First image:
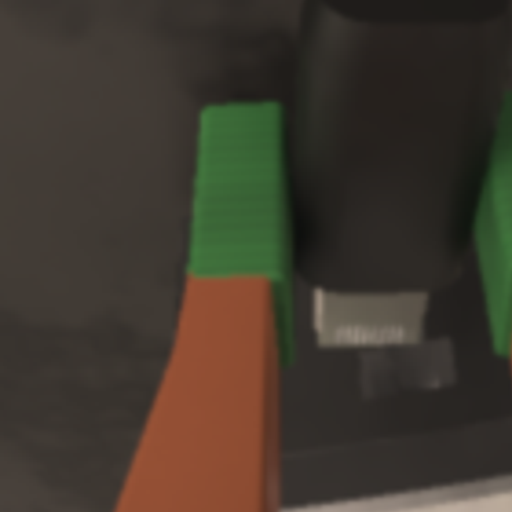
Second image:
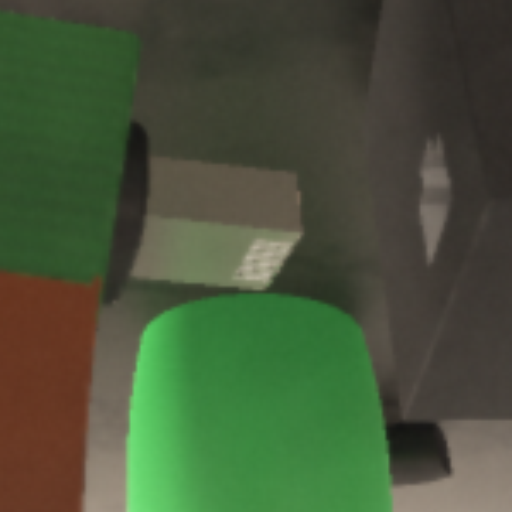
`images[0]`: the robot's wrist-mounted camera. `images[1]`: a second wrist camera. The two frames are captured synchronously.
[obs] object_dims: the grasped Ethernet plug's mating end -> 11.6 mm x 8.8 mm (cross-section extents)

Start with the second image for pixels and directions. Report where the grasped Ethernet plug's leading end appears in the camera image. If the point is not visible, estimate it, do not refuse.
(281, 233)

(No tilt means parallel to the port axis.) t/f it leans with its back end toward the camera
true

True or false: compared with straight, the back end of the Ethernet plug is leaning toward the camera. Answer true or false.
true

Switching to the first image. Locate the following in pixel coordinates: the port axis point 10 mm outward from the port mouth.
(391, 327)

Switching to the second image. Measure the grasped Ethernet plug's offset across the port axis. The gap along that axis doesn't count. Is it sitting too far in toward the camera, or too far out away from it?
Too far out away from it

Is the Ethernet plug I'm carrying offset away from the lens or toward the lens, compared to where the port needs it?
It's offset away from the lens.

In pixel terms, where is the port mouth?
(434, 202)

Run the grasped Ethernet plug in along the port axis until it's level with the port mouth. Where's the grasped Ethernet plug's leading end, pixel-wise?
(432, 229)

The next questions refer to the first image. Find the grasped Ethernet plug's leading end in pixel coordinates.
(365, 322)

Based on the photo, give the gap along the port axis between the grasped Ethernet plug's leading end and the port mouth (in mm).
14.3

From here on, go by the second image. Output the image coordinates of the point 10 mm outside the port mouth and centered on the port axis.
(326, 205)

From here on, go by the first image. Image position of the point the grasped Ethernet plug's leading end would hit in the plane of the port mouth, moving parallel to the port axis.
(389, 382)

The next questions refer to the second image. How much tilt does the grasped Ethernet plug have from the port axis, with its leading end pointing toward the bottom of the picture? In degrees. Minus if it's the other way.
8

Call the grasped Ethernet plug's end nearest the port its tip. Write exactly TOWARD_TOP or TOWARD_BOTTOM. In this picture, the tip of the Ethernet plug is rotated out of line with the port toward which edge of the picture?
TOWARD_BOTTOM

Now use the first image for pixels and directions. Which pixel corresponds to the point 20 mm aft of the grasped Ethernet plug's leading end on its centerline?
(381, 215)

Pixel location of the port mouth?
(406, 368)

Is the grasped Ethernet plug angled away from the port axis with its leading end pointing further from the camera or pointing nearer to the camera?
further

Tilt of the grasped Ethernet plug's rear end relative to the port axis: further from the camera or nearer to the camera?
nearer
